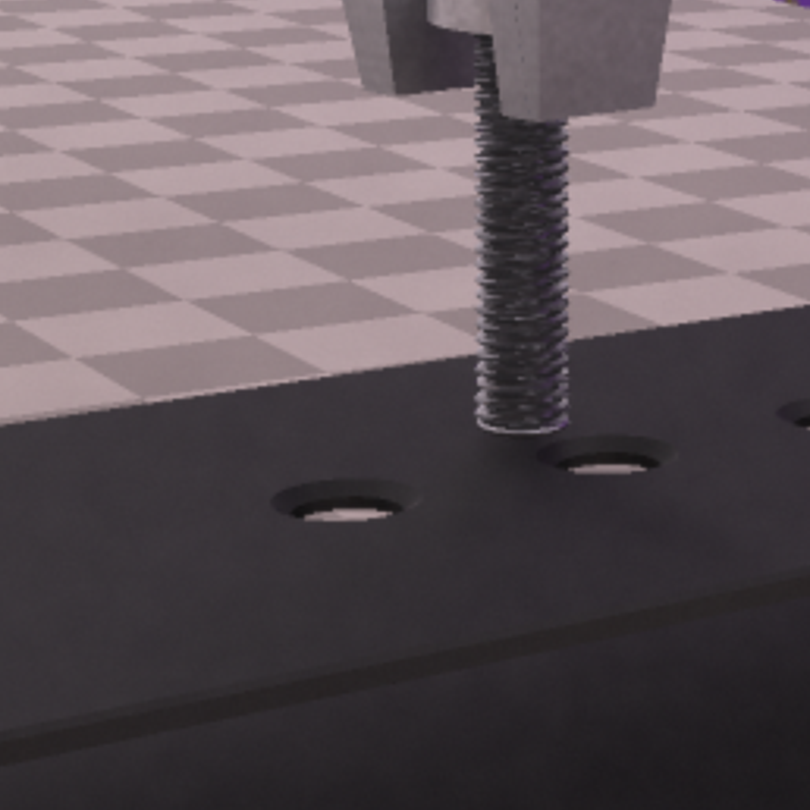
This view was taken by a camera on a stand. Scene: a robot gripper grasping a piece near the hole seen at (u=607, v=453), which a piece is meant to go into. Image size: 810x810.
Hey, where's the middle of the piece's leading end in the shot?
[522, 425]
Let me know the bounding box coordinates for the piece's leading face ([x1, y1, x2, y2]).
[476, 412, 568, 438]
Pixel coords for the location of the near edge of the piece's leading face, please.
[522, 438]
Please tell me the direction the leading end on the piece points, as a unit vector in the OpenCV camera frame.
[-0.03, 0.96, 0.29]
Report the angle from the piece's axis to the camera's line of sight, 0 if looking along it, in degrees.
73°
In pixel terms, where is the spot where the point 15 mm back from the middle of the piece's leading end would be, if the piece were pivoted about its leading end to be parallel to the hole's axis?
[516, 191]
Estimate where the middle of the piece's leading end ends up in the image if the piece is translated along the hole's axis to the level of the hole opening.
[523, 440]
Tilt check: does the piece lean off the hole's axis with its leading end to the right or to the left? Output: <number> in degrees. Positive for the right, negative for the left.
-1
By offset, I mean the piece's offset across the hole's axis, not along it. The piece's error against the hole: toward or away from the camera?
Away
